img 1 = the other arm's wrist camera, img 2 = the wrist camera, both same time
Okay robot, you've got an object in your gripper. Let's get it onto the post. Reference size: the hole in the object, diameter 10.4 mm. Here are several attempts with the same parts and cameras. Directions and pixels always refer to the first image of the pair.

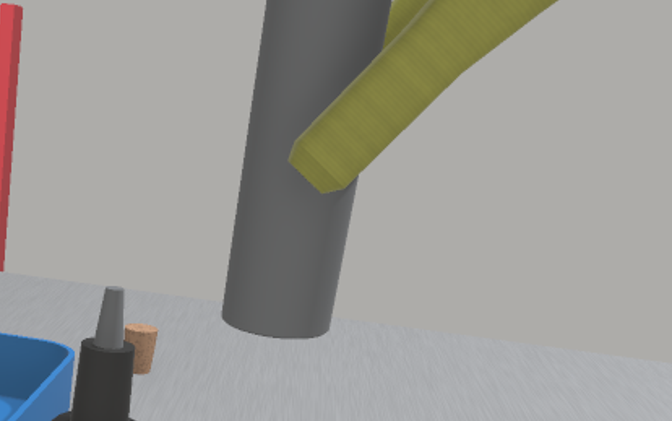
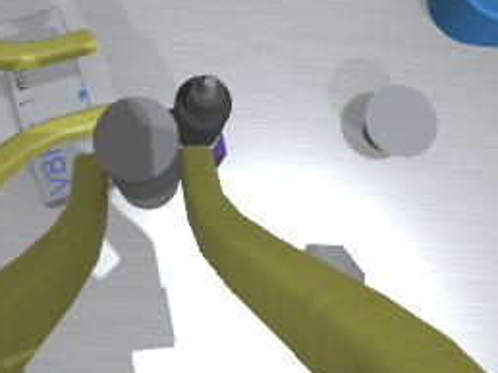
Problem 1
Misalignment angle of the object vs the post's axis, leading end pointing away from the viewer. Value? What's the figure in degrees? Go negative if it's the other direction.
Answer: 2.5
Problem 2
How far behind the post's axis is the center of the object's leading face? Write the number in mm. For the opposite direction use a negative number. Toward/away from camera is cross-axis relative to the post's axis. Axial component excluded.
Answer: -15
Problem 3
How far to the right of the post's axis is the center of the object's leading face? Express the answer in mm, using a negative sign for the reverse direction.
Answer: 23
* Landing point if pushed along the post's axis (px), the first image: (272, 331)

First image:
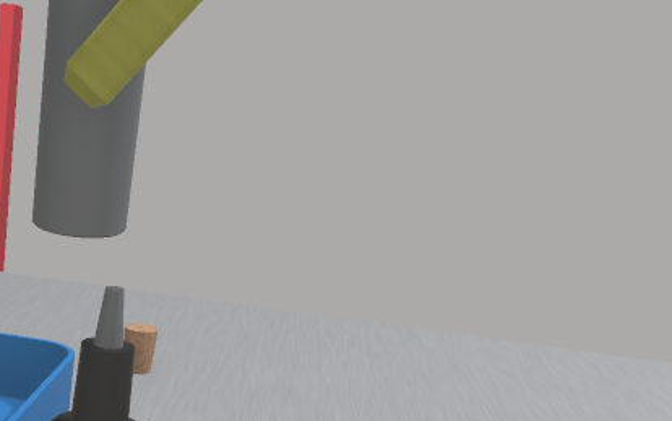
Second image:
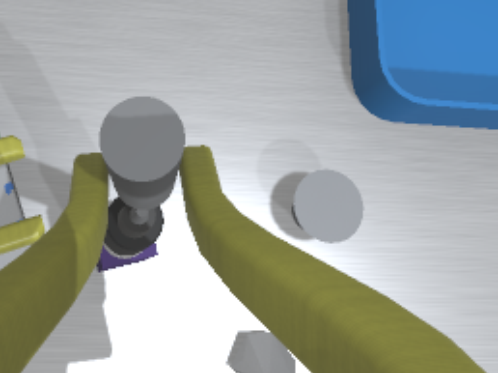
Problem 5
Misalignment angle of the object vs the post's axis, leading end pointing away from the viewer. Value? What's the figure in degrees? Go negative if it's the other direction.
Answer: 5.7
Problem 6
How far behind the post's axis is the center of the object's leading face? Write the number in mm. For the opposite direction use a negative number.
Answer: 1
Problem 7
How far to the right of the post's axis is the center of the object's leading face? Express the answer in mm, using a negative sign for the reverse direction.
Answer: -6
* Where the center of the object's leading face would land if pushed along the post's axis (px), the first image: (73, 283)

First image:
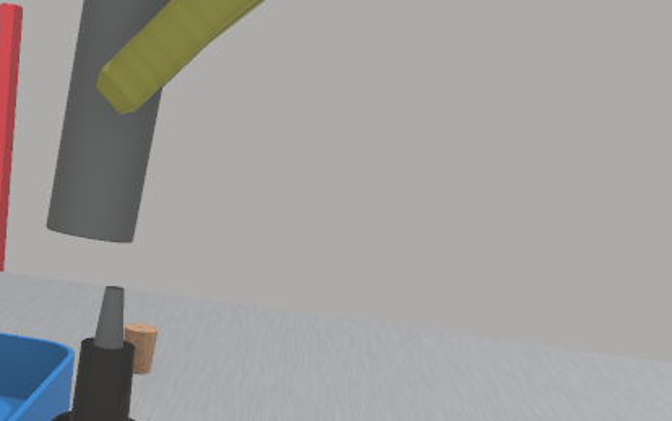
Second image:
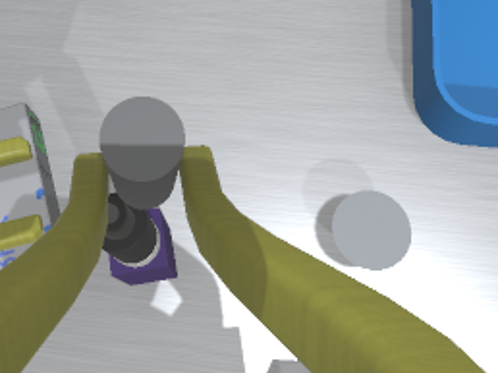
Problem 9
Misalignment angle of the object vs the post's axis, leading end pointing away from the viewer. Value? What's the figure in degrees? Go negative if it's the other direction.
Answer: -5.3
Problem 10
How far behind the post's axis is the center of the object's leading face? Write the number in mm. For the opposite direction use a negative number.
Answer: 10
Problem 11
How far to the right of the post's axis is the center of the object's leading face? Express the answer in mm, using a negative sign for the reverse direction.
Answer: -5
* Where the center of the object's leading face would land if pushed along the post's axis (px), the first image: (85, 271)

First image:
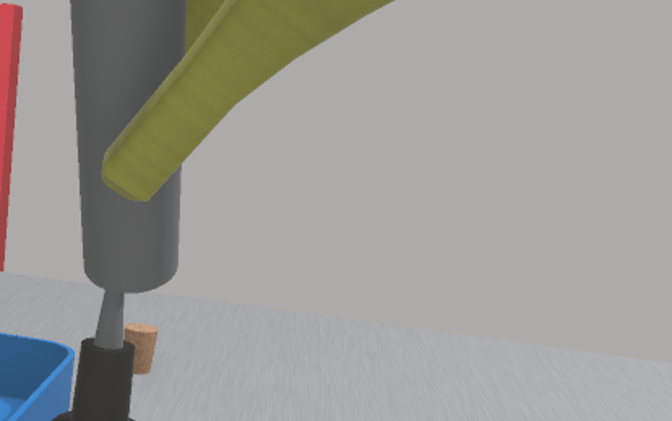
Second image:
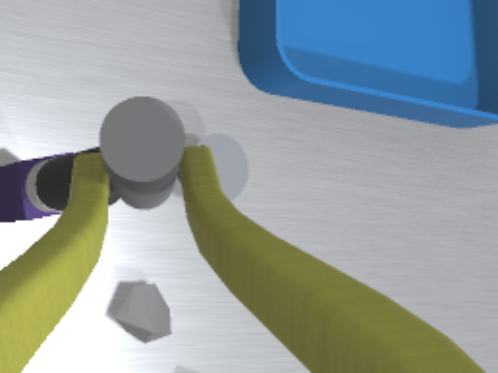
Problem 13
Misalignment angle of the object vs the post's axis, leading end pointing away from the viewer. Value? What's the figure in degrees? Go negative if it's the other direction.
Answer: 25.5
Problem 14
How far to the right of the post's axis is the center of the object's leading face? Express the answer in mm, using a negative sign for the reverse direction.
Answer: 2
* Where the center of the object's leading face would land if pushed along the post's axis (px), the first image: (127, 289)
